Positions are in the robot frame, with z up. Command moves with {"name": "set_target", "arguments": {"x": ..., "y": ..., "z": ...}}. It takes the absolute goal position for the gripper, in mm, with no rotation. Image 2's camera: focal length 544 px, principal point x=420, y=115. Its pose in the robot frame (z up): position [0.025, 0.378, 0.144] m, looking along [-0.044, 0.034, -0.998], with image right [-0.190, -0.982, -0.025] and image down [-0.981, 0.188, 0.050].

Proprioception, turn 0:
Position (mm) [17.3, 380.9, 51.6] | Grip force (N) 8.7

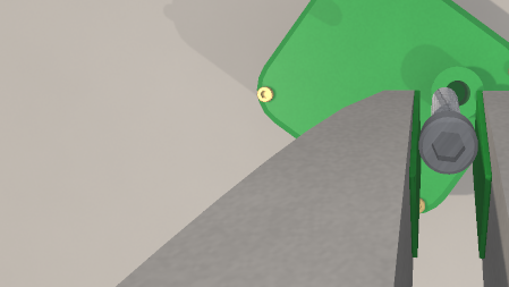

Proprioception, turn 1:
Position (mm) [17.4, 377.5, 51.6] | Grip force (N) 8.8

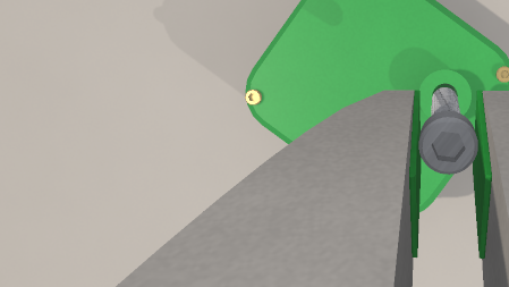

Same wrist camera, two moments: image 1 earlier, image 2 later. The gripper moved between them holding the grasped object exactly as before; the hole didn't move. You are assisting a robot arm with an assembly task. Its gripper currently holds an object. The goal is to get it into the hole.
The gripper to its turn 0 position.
{"name": "set_target", "arguments": {"x": 17.3, "y": 380.9, "z": 51.6}}
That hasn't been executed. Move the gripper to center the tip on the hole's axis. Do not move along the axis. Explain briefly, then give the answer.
Now at [17.4, 377.5, 51.6]
Move by [0.4, -0.5, 0.0]
x: 17.4 + 0.4 = 17.8
y: 377.5 - 0.5 = 377.0
z: 51.6 + 0.0 = 51.6
Answer: {"name": "set_target", "arguments": {"x": 17.8, "y": 377.0, "z": 51.6}}
